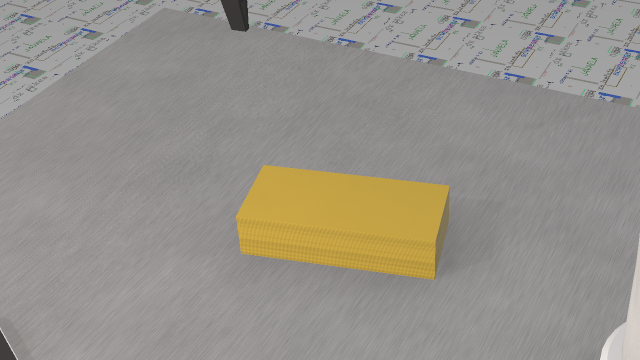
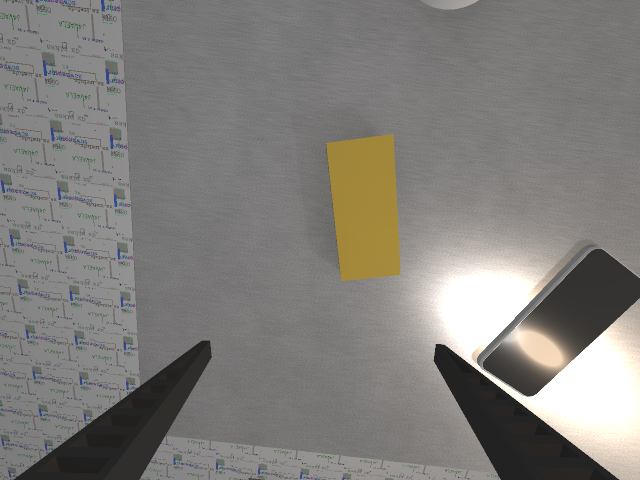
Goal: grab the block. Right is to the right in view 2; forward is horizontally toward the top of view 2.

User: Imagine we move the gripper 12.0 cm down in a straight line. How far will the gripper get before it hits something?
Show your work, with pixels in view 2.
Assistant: Path of the gripper's tip: (322, 350) to (323, 261)
Height above the table: 13.8 cm to 1.8 cm
After 11.1 cm, a finger hits the block at (379, 270).
Answer: About 11.1 cm
